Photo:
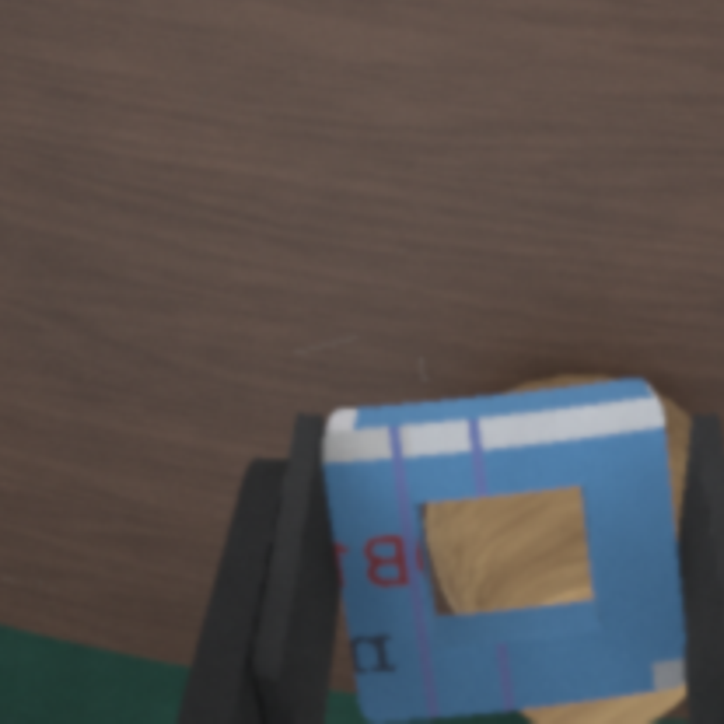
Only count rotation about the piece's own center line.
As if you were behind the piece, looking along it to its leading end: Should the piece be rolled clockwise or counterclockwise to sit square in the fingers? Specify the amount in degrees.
Clockwise, 6°

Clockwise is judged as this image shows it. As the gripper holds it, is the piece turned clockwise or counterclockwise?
Counterclockwise

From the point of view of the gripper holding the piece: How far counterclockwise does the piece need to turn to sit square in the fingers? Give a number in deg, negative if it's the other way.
-6
